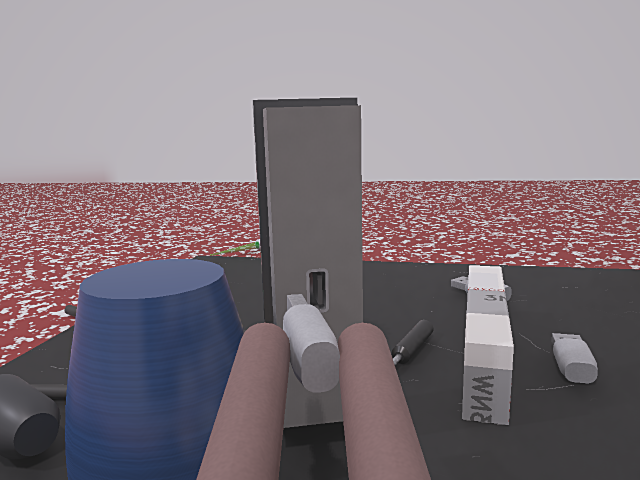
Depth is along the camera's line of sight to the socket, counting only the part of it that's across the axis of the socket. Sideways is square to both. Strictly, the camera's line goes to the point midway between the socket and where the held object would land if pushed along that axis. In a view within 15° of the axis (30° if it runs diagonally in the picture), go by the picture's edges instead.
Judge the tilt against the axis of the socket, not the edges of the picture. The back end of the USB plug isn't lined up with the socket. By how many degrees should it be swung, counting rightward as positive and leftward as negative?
-3°

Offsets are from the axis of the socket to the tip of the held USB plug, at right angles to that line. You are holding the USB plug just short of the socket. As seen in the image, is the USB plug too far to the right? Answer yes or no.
No
